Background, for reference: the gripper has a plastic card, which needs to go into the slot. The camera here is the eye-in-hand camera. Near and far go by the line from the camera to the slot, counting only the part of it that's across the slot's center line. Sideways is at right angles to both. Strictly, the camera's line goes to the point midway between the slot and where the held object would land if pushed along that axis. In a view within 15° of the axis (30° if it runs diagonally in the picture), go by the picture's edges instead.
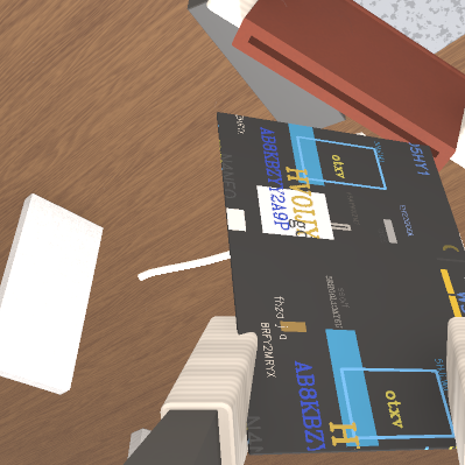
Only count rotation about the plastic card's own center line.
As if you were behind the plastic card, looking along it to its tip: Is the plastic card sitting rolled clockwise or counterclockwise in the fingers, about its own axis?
Clockwise
